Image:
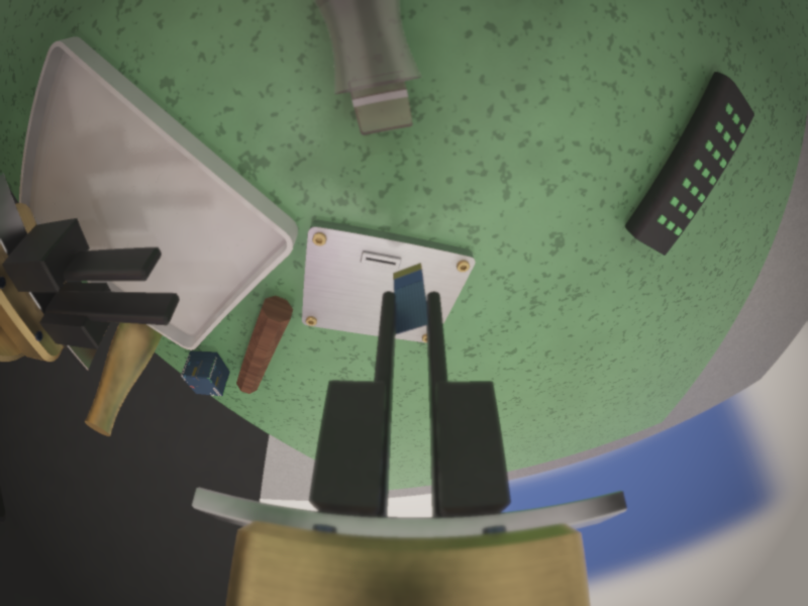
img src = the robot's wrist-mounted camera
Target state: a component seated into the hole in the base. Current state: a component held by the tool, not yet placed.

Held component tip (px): (407, 268)
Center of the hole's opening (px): (380, 261)
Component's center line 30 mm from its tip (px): (412, 326)
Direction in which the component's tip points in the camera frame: [-0.06, -0.78, 0.62]
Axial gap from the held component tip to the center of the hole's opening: 0.0117 m
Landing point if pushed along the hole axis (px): (405, 251)
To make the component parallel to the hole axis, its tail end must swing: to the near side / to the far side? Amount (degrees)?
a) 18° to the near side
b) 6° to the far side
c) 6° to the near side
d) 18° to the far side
c
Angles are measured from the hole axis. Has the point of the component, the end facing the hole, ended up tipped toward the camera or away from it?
Toward the camera
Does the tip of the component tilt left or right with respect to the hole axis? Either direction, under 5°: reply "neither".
neither
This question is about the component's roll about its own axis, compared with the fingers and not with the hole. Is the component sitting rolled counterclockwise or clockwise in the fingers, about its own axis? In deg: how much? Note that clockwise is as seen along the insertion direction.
Counterclockwise, 24°
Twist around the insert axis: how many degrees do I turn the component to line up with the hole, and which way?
40°, clockwise
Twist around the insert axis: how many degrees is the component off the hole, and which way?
40°, counterclockwise
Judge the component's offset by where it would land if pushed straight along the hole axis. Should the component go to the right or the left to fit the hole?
It should go to the left.
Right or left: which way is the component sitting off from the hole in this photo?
right
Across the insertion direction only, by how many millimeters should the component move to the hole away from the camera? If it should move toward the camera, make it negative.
+5.1 mm
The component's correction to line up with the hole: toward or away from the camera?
Away
